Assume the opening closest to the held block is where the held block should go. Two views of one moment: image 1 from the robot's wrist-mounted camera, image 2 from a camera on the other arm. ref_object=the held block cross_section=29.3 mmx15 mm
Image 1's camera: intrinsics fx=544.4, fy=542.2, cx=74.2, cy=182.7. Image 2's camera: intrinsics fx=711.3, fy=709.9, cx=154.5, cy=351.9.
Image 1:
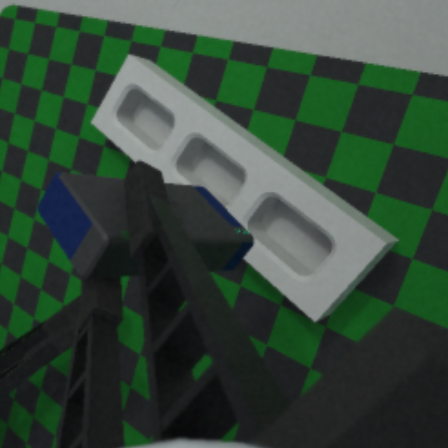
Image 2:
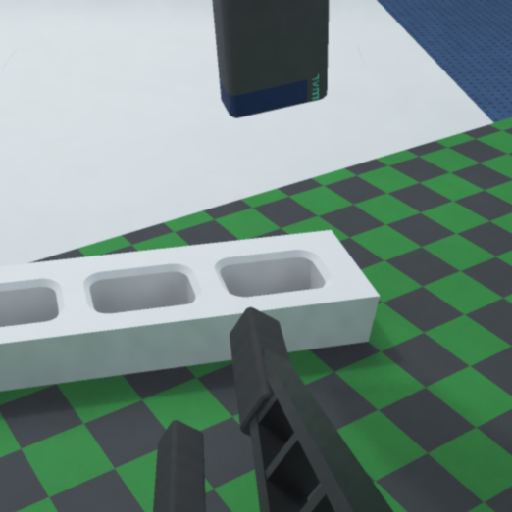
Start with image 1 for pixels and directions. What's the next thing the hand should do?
Swing the held block's back end 5° down in the image and 8° towards the camera, pivoting on its tip. Shift the held block 6.8 mm down in the image. Then slide it straight in.
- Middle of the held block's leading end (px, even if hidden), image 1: (217, 227)
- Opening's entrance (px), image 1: (285, 235)
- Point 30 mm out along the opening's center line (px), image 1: (255, 240)
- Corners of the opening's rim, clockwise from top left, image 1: (268, 191), (336, 244), (304, 282), (240, 227)
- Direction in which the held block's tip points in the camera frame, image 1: [0.77, 0.07, 0.63]
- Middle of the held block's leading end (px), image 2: (273, 99)
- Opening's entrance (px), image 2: (272, 272)
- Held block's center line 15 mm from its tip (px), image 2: (271, 49)
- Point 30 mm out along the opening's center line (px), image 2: (282, 194)
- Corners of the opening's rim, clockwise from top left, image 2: (216, 261), (309, 251), (331, 283), (232, 295)
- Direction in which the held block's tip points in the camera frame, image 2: [0.15, 0.70, 0.70]
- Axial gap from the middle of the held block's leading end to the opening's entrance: 59.4 mm
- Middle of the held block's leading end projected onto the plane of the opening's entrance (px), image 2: (255, 266)
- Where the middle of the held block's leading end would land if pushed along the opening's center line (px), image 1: (283, 219)
